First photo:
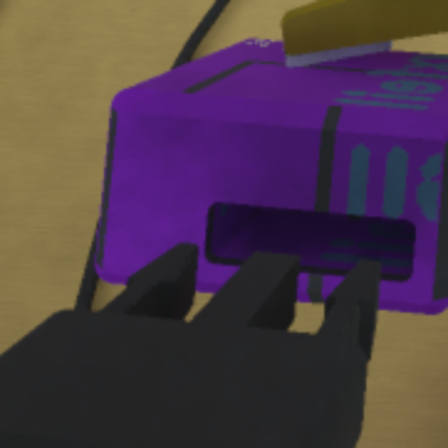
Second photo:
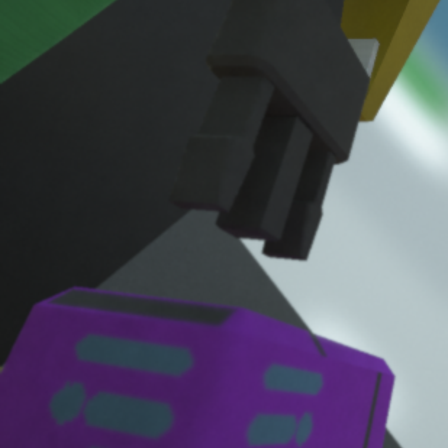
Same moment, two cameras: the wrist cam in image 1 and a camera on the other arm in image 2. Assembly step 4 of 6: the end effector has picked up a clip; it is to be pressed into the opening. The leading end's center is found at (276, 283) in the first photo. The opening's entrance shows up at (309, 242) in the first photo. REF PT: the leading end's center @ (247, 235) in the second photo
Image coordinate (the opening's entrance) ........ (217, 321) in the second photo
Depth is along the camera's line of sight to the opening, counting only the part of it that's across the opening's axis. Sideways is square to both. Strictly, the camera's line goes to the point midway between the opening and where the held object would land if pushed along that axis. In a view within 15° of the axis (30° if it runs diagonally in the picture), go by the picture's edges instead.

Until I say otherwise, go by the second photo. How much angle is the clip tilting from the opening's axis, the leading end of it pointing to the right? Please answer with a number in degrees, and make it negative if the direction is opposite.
0
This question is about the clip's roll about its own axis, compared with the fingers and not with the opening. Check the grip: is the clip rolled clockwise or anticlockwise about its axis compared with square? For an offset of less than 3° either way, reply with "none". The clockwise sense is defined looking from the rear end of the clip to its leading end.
none
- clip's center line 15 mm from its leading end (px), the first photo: (221, 352)
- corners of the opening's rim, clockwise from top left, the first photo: (208, 201), (417, 220), (411, 283), (202, 263)
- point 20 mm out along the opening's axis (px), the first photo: (249, 317)
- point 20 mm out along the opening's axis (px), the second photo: (264, 184)
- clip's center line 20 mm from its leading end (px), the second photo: (287, 115)
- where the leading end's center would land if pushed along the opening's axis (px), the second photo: (217, 321)
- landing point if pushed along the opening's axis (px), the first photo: (309, 242)
